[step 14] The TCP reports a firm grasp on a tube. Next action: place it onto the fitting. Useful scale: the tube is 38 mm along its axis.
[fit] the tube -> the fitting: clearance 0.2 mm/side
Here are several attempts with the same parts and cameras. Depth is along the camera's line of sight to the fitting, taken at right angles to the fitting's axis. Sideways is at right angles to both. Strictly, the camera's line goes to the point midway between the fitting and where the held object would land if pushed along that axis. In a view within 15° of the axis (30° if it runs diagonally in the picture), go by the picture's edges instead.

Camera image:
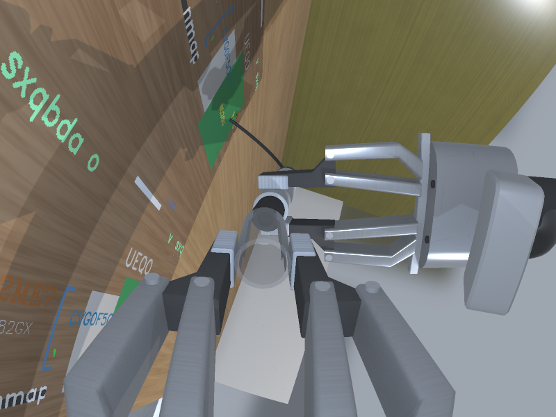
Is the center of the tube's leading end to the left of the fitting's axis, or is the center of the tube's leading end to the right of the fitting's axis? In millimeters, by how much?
Right, 1.5 mm
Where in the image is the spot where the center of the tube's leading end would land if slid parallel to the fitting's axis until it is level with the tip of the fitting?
x=268, y=218

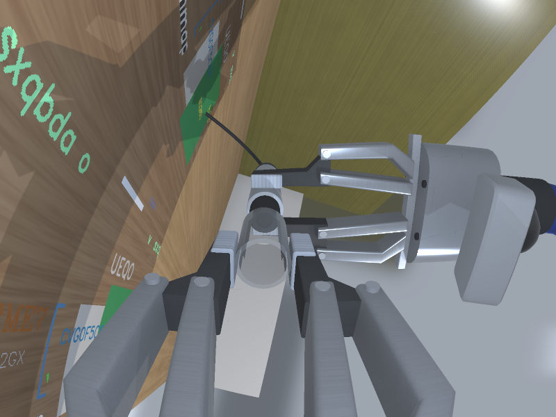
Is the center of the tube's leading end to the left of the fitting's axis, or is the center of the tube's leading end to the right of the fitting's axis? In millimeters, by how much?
0.0 mm
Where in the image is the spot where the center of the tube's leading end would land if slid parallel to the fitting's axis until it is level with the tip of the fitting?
x=264, y=220

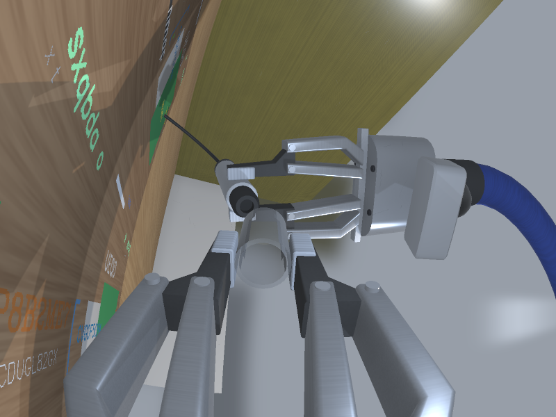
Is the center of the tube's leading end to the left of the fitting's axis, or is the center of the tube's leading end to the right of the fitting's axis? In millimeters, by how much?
Right, 1.8 mm
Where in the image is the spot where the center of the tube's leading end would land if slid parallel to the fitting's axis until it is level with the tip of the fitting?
x=249, y=205

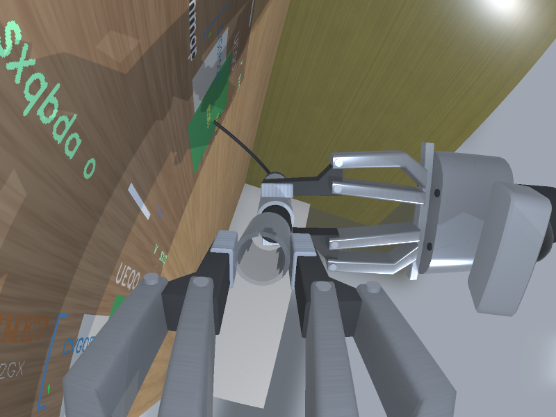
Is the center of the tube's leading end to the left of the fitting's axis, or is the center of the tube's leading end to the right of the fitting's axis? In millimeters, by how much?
Left, 3.3 mm
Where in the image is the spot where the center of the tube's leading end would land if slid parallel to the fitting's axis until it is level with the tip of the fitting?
x=268, y=229
